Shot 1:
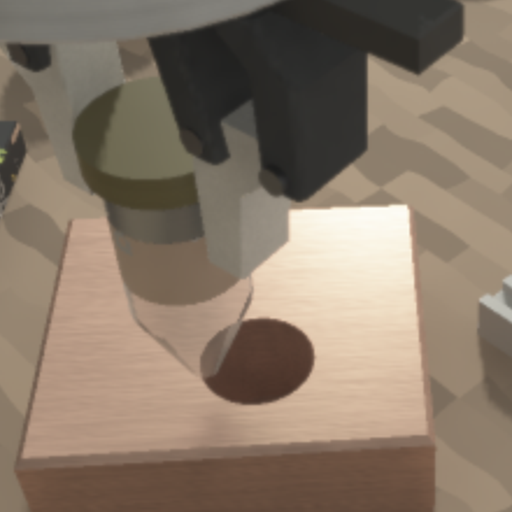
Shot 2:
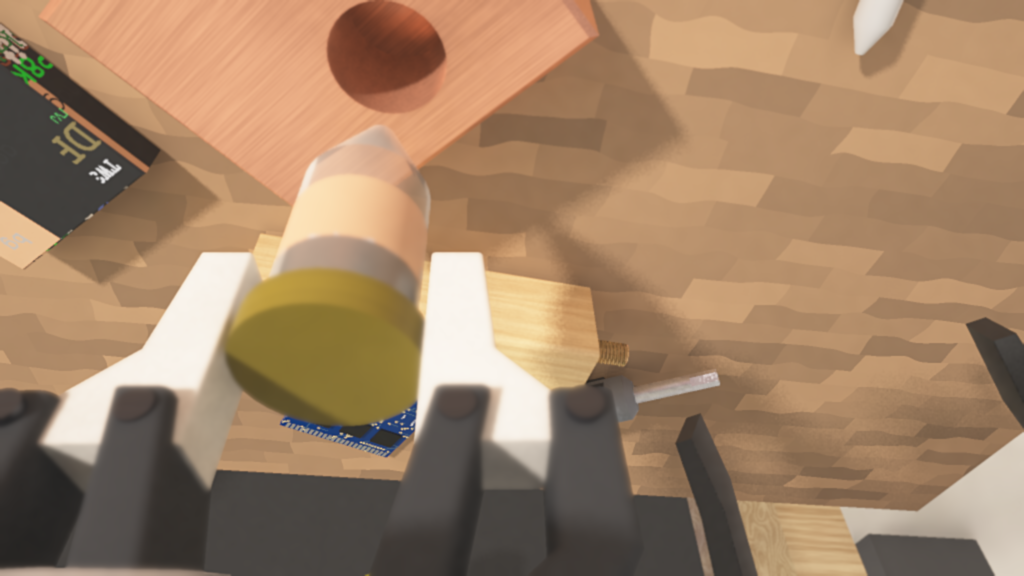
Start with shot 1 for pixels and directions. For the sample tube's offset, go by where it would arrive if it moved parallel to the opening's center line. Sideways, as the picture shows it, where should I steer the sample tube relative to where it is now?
Further right
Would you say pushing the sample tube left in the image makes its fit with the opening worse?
Yes
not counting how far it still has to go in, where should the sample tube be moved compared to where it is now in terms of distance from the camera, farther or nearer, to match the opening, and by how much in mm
farther, 6.7 mm
